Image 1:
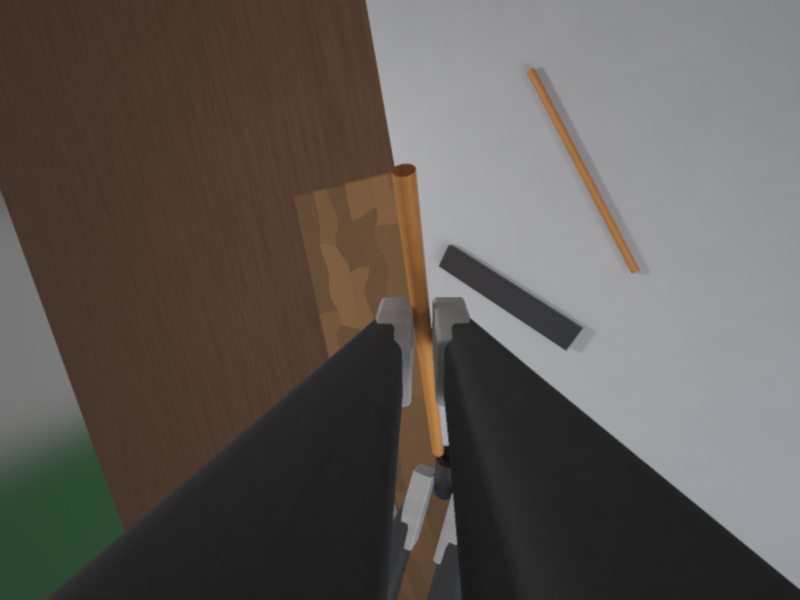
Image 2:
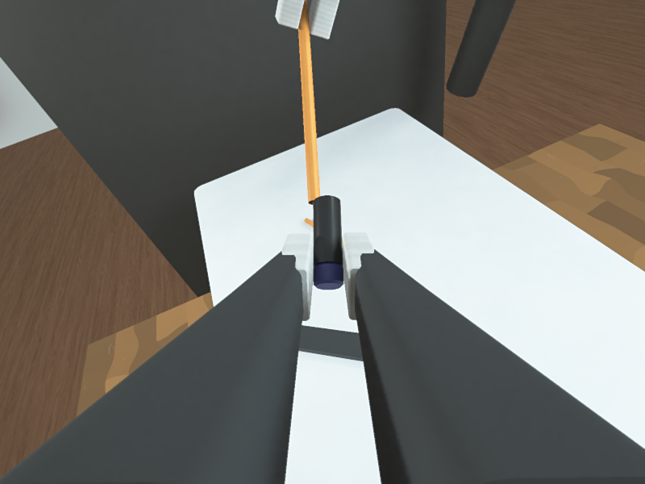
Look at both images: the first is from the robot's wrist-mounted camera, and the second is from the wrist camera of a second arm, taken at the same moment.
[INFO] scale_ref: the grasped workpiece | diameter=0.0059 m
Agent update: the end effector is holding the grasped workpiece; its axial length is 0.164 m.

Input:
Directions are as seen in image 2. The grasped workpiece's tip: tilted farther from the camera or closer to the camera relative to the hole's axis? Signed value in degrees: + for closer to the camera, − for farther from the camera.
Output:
-7
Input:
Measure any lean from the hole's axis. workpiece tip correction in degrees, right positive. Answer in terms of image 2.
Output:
-3
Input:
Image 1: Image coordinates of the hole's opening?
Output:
[448, 456]
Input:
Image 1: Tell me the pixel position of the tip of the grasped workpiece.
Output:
[438, 451]
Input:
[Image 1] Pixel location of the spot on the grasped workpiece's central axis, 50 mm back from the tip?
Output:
[432, 404]
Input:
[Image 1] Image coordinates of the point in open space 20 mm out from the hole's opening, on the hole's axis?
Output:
[450, 436]
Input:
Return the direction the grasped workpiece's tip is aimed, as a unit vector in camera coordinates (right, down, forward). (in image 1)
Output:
[0.11, 0.65, 0.75]
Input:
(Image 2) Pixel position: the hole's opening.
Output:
[326, 202]
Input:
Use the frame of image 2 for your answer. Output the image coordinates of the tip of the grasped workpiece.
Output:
[314, 202]
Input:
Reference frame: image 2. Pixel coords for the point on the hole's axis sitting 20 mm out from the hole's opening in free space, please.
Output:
[326, 166]
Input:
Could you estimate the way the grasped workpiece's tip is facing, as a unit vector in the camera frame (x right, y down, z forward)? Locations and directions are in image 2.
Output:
[0.06, 0.96, -0.26]
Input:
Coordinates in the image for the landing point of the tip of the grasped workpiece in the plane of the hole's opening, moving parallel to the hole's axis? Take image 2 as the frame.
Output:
[314, 203]
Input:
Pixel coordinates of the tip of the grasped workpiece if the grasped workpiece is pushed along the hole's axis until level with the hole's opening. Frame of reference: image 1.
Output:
[438, 451]
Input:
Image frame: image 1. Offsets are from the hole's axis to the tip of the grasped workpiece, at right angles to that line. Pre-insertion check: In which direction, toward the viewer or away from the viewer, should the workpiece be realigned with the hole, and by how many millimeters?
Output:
Toward the viewer, 2.0 mm
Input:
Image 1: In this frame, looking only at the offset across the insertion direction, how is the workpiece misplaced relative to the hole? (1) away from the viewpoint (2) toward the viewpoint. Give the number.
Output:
1
